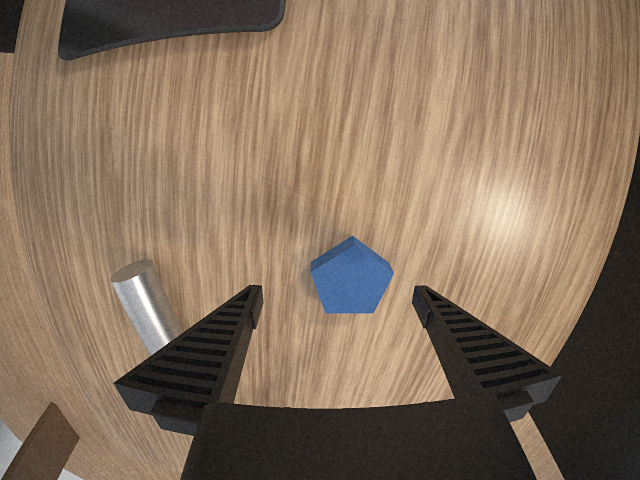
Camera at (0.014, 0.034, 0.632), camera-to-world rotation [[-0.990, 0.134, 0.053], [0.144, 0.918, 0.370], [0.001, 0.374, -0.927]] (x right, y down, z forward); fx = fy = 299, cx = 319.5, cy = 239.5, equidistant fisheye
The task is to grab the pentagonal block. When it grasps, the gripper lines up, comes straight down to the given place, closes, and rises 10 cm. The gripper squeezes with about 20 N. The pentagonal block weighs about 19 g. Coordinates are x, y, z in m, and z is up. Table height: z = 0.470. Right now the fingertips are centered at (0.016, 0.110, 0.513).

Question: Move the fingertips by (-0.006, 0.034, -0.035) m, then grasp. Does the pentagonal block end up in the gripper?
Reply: Yes

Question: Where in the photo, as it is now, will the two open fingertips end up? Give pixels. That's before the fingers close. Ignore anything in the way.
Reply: (293, 308) and (406, 307)

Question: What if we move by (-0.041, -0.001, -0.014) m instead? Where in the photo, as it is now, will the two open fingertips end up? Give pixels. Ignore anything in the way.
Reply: (347, 268) and (475, 267)

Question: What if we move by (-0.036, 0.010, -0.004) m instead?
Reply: (341, 298) and (474, 294)
